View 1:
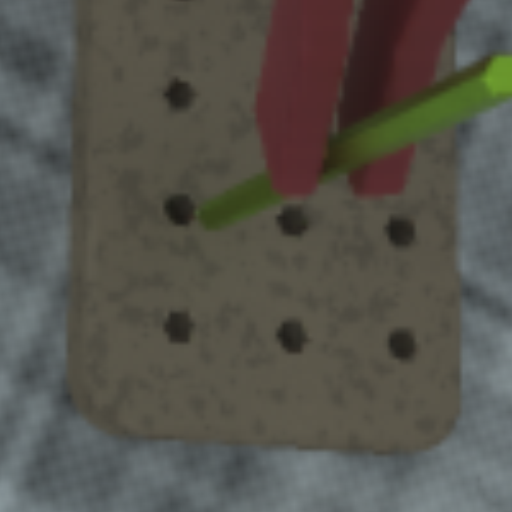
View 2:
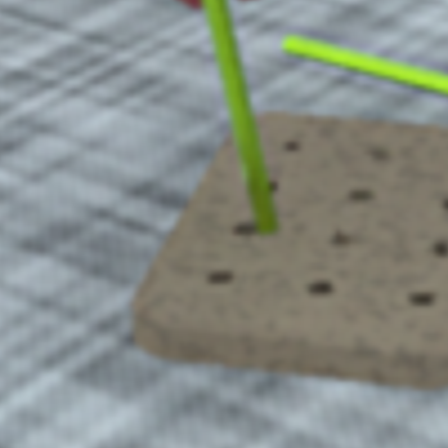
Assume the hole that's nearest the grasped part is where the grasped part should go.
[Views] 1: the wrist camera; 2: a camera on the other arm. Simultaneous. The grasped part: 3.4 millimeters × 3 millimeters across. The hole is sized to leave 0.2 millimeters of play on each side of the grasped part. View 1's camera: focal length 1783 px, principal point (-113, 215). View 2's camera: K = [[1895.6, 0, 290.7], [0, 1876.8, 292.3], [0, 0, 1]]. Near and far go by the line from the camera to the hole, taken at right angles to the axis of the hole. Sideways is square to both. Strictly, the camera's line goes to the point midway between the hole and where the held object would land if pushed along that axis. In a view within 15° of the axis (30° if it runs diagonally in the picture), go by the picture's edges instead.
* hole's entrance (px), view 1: (180, 208)
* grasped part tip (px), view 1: (211, 216)
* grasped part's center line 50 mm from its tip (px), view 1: (377, 136)
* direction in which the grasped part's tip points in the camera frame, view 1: [-0.09, 0.13, 0.99]
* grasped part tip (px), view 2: (268, 231)
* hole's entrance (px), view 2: (245, 229)
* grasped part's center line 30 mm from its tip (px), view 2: (223, 36)
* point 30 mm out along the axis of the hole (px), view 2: (238, 29)
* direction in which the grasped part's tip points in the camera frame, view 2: [0.19, 0.82, 0.54]
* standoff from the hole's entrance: 0.4 mm
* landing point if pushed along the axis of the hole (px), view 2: (268, 233)
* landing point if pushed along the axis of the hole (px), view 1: (209, 217)
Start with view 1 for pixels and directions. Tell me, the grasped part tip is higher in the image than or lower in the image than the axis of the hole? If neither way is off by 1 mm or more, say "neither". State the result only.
lower
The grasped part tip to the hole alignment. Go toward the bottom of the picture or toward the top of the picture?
up
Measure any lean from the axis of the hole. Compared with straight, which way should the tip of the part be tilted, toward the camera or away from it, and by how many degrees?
Toward the camera, 10°
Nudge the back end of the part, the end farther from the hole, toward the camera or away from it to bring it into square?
Away from it
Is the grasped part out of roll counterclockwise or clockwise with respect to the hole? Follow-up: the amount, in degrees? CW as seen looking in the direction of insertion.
Hard to tell from this view: probably between 10 degrees clockwise and 32 degrees counterclockwise. A closer look or another angle would help.
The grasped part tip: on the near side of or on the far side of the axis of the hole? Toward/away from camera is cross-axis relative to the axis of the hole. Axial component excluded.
far side
